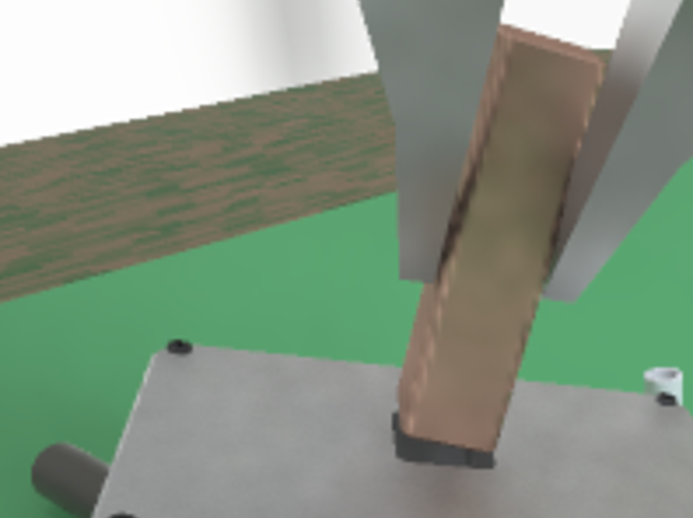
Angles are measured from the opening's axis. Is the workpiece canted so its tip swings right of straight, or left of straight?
Left
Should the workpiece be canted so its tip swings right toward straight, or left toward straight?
Right
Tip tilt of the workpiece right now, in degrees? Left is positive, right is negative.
+6°
